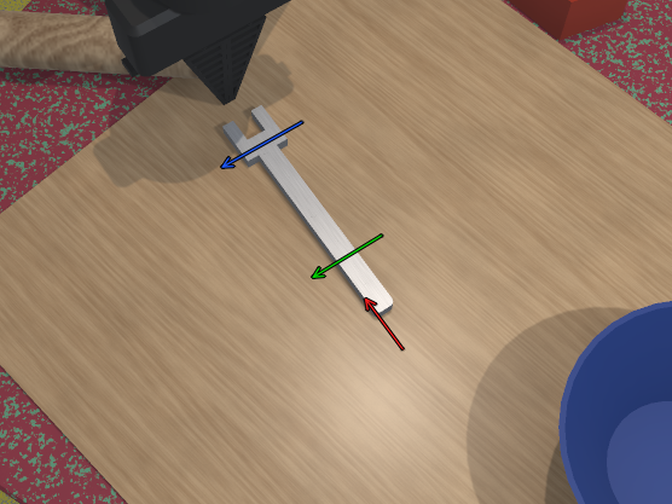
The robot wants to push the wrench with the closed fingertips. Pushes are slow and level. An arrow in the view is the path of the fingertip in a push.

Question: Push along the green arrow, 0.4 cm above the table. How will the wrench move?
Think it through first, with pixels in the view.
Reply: The push goes from [381, 235] to [313, 276].
In the view, it goes mostly left.
The center of mass is at [304, 201].
The push's line passes below the center of mass.
Pushing left, below the center of mass, turns it clockwise.
Answer: It slides, and turns clockwise by about 20° (seen from above).
